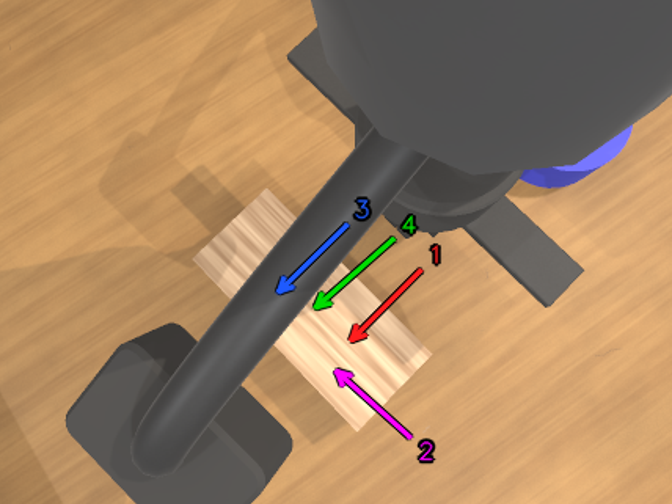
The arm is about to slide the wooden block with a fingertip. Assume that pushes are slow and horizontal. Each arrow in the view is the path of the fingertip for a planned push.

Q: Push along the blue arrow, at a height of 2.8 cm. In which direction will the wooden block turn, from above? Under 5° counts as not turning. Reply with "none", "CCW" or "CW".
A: CCW
